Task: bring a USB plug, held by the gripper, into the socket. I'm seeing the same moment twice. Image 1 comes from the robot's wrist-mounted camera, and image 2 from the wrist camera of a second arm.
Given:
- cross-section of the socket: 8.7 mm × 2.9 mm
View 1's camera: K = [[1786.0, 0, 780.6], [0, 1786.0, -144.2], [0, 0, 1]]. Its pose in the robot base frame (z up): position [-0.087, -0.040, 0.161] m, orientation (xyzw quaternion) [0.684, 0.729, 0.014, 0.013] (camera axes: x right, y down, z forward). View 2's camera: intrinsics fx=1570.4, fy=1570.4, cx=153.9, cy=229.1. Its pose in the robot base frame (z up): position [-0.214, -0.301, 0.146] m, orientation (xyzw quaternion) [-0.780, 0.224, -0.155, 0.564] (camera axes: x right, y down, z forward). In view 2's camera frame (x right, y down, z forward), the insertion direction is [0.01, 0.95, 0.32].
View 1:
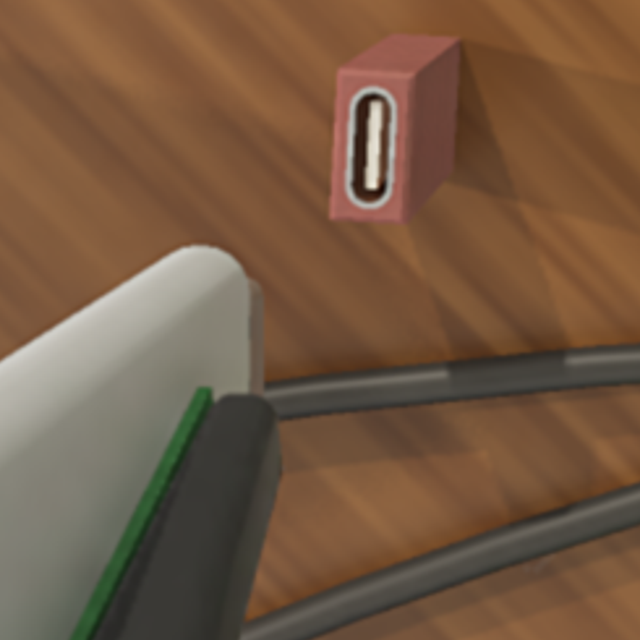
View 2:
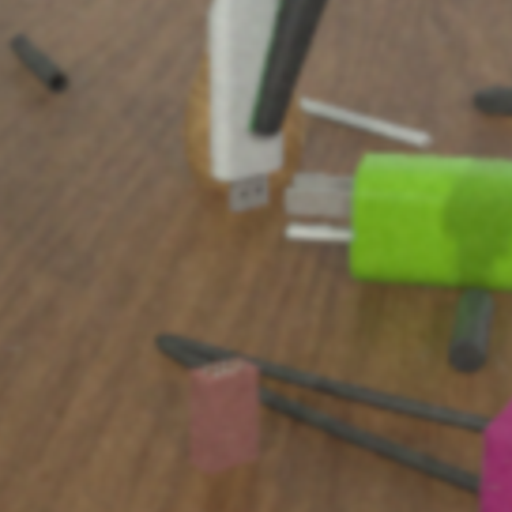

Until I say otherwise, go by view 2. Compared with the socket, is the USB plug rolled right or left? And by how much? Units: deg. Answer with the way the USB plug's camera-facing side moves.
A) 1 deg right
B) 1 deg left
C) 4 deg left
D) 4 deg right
D
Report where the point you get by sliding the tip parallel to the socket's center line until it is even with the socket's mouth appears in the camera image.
x=246, y=362
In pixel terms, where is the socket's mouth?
x=224, y=368
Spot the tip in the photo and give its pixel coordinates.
x=248, y=206
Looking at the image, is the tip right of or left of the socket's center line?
right
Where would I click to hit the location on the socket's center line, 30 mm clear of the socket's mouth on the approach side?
x=224, y=220
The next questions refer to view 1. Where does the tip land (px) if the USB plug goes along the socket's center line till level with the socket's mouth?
x=368, y=216
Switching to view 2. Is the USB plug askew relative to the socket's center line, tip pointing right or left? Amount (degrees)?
1 deg right
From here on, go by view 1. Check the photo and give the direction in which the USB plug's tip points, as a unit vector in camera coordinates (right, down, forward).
[0.02, 0.00, 1.00]
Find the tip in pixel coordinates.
x=243, y=346
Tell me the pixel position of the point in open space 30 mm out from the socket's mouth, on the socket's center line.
x=256, y=248
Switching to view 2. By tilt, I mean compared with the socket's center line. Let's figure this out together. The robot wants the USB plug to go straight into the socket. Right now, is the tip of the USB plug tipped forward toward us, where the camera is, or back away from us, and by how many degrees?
Back away from us, 2 degrees.
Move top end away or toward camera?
away
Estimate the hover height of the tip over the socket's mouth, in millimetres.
32
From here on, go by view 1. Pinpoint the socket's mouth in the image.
x=371, y=147
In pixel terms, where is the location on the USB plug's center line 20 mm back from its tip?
x=111, y=462
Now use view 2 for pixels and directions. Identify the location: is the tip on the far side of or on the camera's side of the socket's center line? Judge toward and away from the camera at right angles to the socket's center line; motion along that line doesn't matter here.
far side
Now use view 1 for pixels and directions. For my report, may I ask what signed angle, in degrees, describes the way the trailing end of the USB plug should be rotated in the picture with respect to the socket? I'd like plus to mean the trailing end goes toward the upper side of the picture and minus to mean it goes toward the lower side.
-2°
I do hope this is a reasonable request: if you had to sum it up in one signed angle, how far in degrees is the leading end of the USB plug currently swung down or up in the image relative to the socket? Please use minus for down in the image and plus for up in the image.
-2°
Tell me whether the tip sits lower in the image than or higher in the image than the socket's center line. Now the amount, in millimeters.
5 mm lower
